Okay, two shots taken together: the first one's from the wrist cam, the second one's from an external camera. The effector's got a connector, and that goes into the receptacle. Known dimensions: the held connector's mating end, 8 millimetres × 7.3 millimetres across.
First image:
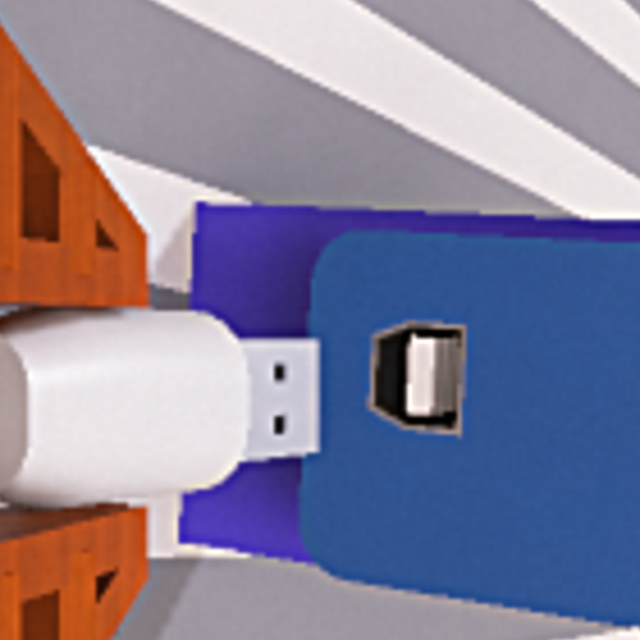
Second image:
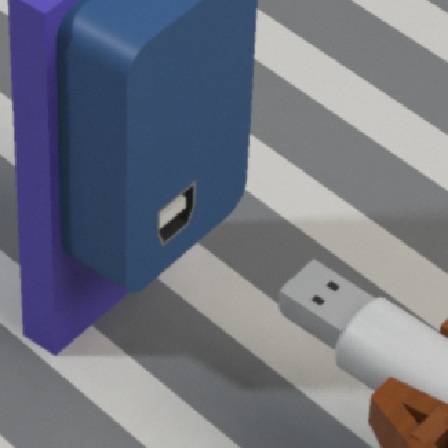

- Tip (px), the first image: x=275, y=395
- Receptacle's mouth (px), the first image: x=416, y=376
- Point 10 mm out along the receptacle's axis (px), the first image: x=365, y=382
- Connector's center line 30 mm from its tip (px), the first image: x=17, y=409
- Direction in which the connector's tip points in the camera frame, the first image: [0.54, 0.00, 0.84]
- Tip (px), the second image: x=294, y=289
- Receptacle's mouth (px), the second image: x=176, y=215
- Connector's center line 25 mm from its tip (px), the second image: x=429, y=377
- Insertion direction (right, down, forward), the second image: [-0.76, -0.45, 0.46]
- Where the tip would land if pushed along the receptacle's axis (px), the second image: x=177, y=220
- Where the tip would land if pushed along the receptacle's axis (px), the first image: x=402, y=378
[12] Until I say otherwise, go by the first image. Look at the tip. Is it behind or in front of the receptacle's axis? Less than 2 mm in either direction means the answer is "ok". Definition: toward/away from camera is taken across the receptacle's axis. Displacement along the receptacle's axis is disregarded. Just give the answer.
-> ok
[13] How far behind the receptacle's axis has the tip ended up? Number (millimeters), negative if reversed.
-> +1.3
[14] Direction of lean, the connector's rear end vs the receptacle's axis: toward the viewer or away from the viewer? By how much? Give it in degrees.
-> Away, 1 deg
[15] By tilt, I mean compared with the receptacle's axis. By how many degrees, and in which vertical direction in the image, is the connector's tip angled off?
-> 2° down
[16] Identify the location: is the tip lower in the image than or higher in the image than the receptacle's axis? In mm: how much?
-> Lower, 0.1 mm
